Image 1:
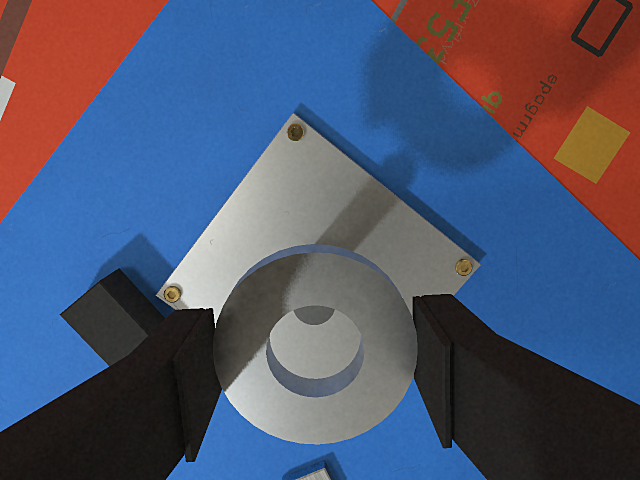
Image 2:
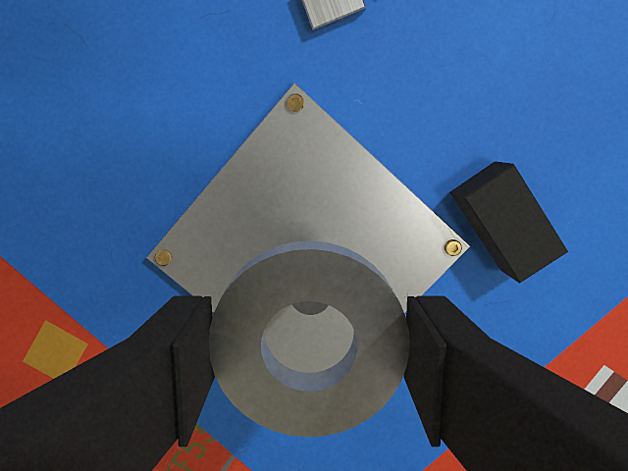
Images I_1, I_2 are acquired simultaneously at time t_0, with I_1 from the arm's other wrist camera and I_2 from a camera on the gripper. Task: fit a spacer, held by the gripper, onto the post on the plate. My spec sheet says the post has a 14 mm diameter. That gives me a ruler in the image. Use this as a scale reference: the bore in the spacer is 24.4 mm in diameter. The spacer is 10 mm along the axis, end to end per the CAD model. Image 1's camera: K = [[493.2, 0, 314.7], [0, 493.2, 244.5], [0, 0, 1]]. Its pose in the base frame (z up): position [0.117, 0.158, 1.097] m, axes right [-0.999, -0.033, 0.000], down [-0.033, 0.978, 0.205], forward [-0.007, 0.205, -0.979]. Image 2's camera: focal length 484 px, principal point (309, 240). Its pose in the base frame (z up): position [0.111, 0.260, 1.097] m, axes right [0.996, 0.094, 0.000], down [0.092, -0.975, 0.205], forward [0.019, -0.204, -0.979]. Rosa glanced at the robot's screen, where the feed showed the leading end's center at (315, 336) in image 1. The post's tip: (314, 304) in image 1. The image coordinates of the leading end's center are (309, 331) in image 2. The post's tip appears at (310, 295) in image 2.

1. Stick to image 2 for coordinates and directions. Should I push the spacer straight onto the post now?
Yes. It's lined up and straight, so push it straight on.
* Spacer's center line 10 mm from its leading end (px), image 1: (315, 352)
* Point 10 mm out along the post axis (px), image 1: (313, 315)
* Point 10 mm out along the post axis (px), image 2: (310, 305)
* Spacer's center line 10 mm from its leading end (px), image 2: (309, 347)
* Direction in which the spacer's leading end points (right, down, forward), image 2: [0.00, -0.21, 0.98]
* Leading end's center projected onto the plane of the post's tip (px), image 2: (309, 297)
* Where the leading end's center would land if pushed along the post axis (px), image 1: (315, 302)
